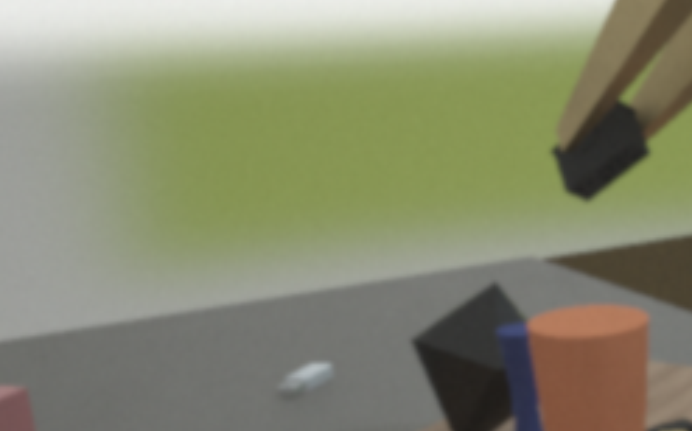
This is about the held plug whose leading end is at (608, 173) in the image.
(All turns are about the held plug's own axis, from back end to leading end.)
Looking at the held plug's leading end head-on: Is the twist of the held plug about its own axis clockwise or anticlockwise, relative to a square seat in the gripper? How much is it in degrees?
Clockwise, 17.8°
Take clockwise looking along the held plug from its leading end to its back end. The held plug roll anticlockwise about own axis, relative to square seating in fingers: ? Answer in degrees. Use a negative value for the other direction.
-17.8
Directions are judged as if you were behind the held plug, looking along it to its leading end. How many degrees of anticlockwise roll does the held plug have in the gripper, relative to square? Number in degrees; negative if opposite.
17.8
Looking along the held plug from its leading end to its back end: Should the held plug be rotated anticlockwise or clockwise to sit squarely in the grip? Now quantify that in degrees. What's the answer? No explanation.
Anticlockwise, 17.8°
